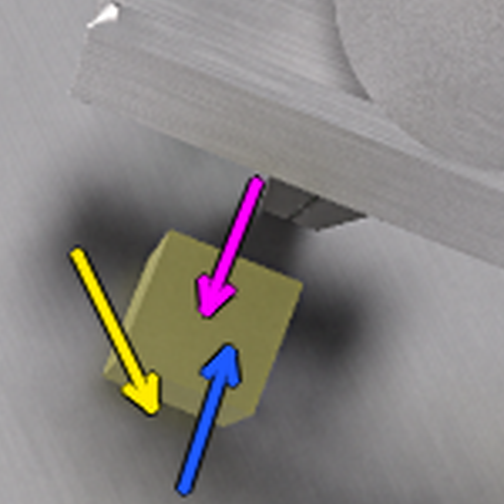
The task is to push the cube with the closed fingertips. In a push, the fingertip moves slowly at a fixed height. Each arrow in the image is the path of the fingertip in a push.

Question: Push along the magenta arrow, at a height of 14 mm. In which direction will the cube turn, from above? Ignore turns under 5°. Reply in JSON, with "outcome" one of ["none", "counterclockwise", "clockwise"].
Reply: {"outcome": "none"}
